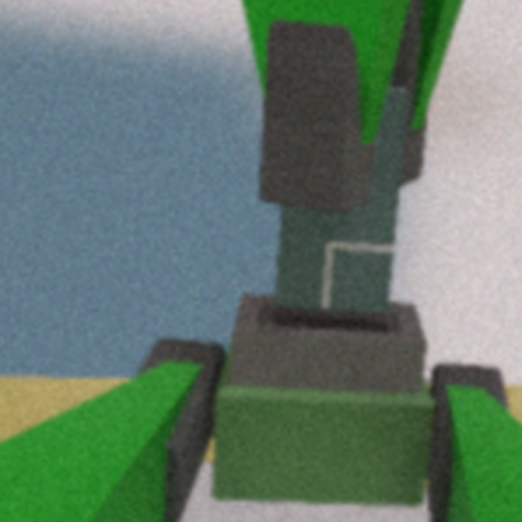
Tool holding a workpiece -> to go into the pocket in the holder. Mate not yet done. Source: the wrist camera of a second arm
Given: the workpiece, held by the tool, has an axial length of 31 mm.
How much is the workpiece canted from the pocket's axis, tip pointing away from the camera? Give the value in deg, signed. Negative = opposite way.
0

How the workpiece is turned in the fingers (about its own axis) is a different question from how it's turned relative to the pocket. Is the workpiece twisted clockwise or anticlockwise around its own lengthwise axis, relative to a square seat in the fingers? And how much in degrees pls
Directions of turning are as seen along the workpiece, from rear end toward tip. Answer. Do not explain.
Anticlockwise, 24°
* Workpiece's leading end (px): [331, 302]
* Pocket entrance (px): [329, 316]
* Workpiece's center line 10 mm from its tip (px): [336, 233]
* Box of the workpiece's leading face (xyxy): [273, 291, 388, 313]
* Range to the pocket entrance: 13.9 cm
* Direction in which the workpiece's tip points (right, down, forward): [-0.09, 0.98, 0.19]
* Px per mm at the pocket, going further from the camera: 2.2
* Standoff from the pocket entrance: 2 mm
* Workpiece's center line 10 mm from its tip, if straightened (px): [336, 233]
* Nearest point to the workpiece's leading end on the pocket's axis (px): [331, 302]
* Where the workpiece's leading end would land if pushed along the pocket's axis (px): [329, 316]
